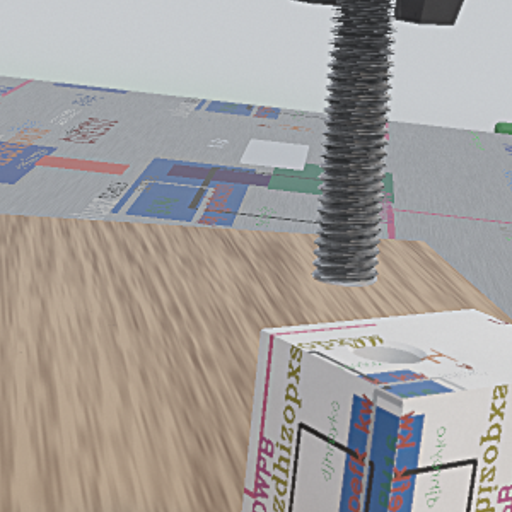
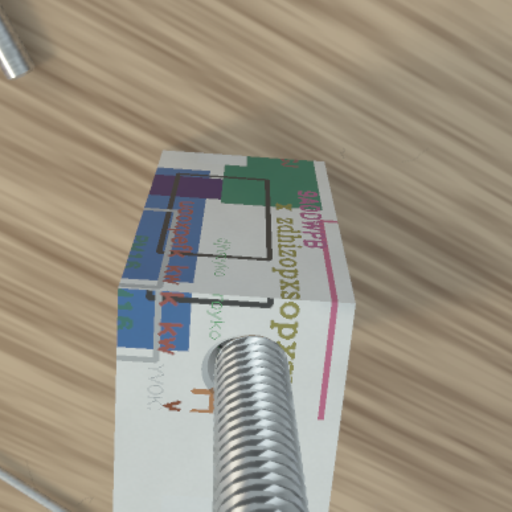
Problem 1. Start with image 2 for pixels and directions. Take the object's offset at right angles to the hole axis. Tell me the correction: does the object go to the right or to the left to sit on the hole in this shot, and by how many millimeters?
To the left, 1.5 millimeters

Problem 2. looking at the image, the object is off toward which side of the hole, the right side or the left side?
the right side

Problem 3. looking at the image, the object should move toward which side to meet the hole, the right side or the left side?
the left side

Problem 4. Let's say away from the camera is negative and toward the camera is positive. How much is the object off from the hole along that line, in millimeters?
+11.4 mm

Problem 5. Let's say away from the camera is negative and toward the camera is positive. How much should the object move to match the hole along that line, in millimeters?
-11.4 mm

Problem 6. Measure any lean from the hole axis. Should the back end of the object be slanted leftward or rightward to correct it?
It should be slanted leftward.
